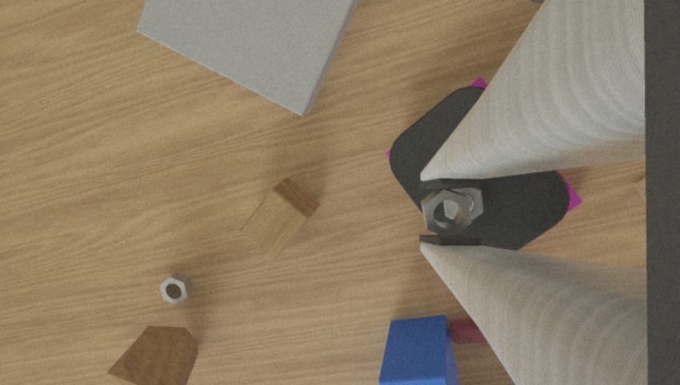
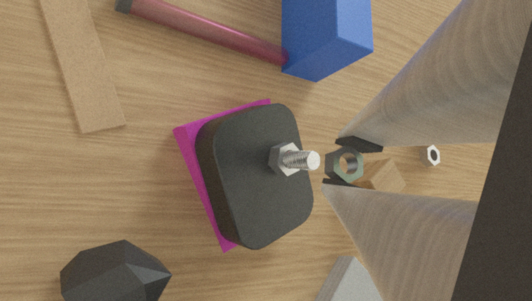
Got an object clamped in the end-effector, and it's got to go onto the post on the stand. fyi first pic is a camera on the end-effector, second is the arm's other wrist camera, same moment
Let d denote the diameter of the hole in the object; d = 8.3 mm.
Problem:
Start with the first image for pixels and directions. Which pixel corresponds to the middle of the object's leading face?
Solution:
[444, 209]
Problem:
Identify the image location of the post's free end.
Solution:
[457, 208]
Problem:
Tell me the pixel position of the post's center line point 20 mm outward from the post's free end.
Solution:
[448, 215]
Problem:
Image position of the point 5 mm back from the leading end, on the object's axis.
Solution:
[446, 212]
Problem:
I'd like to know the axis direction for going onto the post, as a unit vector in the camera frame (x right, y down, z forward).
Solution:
[0.34, -0.07, 0.94]
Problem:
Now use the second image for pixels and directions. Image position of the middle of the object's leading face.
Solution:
[338, 166]
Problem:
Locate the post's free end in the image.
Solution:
[313, 160]
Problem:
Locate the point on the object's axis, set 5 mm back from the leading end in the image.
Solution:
[346, 164]
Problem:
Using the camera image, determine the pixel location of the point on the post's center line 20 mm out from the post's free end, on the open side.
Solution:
[352, 163]
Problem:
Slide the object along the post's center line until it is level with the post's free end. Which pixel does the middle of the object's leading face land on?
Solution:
[317, 164]
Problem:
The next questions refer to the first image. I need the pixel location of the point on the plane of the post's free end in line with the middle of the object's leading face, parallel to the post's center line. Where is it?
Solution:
[449, 205]
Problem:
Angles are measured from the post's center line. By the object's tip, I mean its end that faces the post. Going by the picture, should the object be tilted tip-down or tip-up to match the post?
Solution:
tip-down
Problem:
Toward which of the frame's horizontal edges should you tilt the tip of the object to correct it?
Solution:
Toward the bottom edge
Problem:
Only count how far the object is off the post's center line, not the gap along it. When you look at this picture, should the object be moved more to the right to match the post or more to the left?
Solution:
right
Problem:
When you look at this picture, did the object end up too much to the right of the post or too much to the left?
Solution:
left
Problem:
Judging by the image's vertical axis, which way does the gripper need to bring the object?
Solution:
Down
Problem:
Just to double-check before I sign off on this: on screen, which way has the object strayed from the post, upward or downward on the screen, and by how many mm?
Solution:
Upward, 1 mm
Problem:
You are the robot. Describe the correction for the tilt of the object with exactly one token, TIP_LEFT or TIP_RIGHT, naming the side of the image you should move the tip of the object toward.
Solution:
TIP_RIGHT
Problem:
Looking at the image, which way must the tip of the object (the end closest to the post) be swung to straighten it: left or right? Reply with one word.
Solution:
right
